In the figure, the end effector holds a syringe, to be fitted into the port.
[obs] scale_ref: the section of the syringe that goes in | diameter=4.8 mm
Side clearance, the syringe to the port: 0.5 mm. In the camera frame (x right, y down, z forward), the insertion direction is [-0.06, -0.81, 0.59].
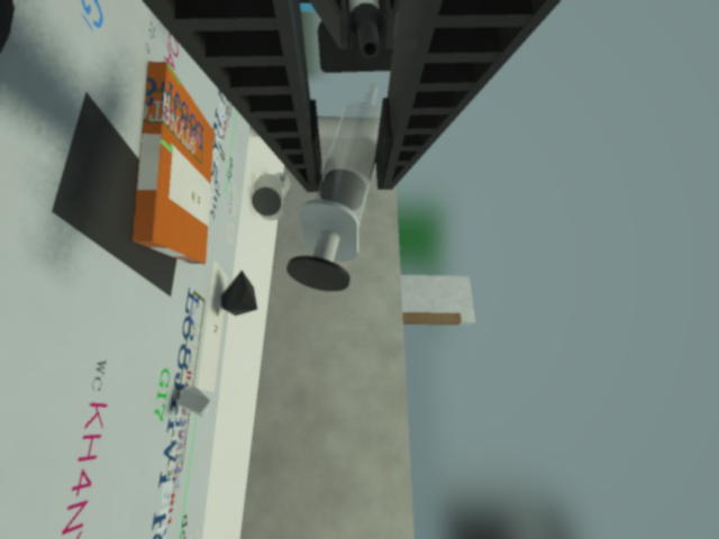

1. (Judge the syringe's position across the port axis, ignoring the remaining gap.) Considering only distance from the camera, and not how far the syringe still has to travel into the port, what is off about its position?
It is too close to the camera
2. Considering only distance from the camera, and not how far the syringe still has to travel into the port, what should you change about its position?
Move it farther from the camera
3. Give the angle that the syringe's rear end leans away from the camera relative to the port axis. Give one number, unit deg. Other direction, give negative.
6
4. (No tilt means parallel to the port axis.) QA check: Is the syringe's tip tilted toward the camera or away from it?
The tip is tilted 6° toward the camera.
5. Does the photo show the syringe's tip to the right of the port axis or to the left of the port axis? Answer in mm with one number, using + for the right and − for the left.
-1.2
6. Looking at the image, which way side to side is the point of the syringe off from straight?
Right
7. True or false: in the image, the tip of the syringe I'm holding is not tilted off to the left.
True
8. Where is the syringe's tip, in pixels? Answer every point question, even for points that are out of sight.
(372, 87)
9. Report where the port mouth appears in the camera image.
(369, 48)
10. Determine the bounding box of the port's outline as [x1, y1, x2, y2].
[363, 42, 376, 55]
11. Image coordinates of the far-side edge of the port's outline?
(370, 55)
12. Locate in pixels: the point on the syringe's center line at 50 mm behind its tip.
(344, 186)
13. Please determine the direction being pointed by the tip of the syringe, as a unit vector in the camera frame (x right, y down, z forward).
[0.21, -0.87, 0.45]
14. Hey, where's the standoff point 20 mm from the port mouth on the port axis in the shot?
(373, 72)
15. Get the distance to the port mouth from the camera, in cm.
21.5 cm
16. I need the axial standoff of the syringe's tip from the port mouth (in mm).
37.3 mm
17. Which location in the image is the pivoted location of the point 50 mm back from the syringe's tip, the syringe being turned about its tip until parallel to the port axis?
(385, 173)
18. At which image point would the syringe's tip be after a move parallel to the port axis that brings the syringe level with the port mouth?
(366, 41)
